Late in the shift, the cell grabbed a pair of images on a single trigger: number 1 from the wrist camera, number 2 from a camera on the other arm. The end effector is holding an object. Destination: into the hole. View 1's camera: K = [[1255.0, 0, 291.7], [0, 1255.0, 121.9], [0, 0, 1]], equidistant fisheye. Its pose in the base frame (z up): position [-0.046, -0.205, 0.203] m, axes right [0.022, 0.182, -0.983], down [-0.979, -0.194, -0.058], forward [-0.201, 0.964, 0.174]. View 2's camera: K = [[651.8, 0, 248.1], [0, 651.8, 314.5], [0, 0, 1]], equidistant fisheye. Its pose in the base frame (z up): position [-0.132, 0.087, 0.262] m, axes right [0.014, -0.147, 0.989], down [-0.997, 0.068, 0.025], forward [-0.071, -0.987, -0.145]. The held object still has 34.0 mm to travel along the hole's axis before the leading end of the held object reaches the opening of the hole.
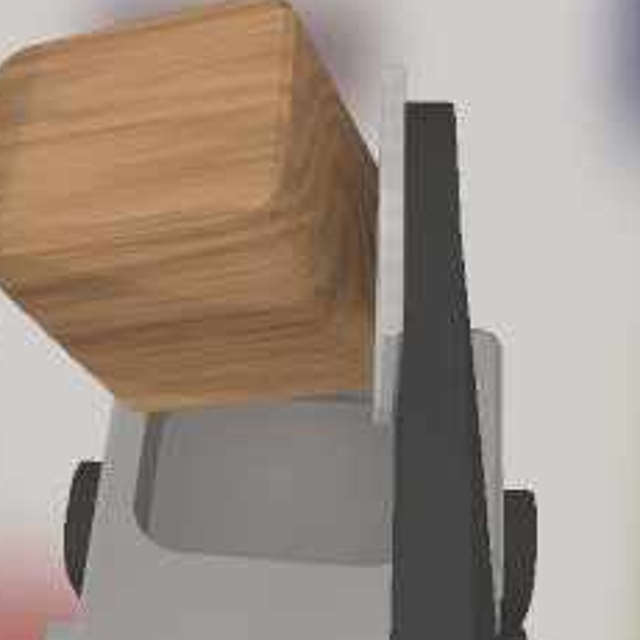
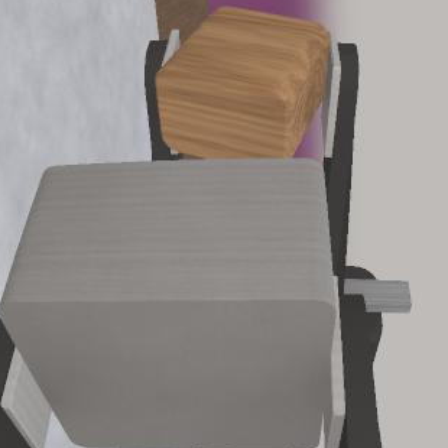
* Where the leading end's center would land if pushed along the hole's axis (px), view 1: (268, 420)
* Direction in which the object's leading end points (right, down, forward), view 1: [0.35, 0.59, 0.73]
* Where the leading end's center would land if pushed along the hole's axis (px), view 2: (211, 220)
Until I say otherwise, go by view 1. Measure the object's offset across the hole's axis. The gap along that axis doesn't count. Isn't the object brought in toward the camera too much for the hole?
No
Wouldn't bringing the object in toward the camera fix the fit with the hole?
Yes
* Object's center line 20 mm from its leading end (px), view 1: (188, 211)
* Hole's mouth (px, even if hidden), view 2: (202, 237)
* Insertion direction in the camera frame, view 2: [-0.02, 0.80, -0.60]
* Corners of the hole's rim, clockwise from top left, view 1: (157, 346), (427, 364), (418, 570), (126, 546)
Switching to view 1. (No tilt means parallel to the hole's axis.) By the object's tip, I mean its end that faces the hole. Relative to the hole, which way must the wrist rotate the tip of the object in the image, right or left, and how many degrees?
Left, 19 degrees
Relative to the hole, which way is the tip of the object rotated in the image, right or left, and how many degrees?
Right, 19 degrees
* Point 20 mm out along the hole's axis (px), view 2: (208, 176)
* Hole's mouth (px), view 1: (282, 454)
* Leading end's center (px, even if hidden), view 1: (258, 302)
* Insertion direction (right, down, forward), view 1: [0.02, 0.61, 0.79]
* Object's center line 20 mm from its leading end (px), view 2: (249, 82)
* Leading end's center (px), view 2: (220, 123)
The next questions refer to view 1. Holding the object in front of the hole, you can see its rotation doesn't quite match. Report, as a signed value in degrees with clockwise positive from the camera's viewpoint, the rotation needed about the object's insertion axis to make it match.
+2 degrees
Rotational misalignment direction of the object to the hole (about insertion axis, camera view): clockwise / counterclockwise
counterclockwise
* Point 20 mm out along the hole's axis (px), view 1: (278, 394)
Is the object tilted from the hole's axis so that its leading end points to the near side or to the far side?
Near side
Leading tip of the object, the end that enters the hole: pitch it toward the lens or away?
Away
